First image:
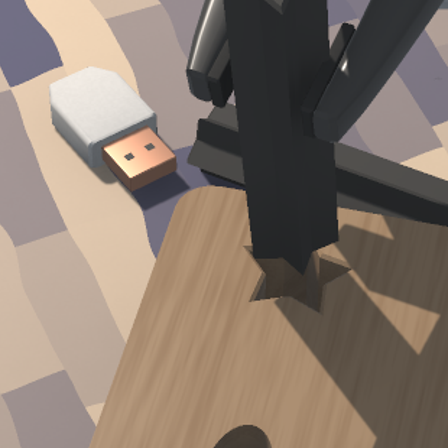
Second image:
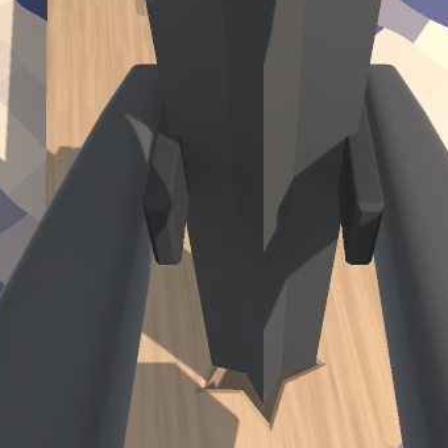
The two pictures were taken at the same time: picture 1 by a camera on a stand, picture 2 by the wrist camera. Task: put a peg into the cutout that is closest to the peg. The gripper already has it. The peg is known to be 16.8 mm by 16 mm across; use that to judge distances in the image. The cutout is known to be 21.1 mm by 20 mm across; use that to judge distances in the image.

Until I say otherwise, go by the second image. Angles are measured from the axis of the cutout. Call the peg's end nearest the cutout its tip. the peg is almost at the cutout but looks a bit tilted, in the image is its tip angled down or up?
its tip is angled down.
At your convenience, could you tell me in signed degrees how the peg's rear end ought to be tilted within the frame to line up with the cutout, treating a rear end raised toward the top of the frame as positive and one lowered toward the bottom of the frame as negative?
-9°
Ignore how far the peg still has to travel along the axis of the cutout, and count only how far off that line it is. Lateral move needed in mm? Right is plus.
-1.2 mm
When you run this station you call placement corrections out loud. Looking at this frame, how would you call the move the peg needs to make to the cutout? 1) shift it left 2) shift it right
1
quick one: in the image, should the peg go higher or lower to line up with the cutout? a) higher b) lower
a
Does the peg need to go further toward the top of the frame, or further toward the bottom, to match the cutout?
Further toward the top
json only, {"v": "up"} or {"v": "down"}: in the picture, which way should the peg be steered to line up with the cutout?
{"v": "up"}
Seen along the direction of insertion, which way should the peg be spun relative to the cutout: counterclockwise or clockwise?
It should be spun counterclockwise.
